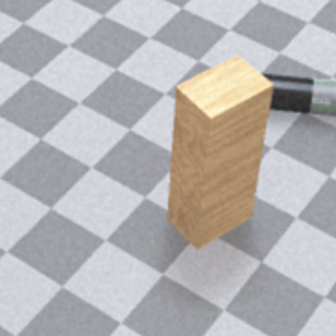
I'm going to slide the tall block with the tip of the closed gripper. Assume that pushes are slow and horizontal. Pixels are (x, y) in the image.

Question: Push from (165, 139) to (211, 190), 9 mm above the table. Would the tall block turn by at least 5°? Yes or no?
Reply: Yes
